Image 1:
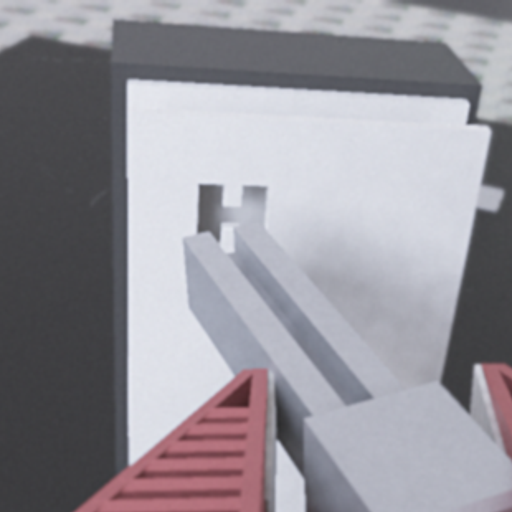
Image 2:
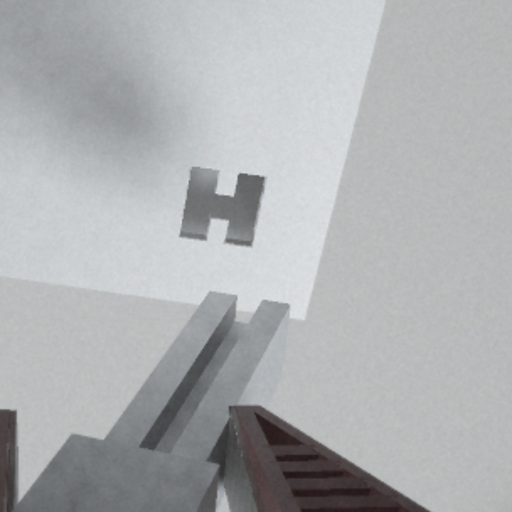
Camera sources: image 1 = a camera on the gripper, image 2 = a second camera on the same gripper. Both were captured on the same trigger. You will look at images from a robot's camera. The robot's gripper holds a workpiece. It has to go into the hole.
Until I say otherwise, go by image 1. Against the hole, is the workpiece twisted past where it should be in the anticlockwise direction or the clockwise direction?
anticlockwise

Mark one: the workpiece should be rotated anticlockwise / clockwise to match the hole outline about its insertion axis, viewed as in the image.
clockwise

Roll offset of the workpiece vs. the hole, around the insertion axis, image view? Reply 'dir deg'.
ccw 6.2

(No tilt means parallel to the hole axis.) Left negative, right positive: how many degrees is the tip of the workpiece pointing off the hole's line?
-15.6°

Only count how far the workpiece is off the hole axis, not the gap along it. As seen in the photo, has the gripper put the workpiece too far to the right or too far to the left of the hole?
It has put it too far to the left.

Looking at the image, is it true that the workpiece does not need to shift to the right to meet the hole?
No

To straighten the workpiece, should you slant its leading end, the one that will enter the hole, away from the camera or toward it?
away

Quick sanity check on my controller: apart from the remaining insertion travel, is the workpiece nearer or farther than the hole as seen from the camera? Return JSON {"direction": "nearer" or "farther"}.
{"direction": "nearer"}

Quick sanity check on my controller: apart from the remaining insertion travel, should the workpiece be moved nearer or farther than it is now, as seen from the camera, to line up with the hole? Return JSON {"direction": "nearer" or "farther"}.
{"direction": "farther"}
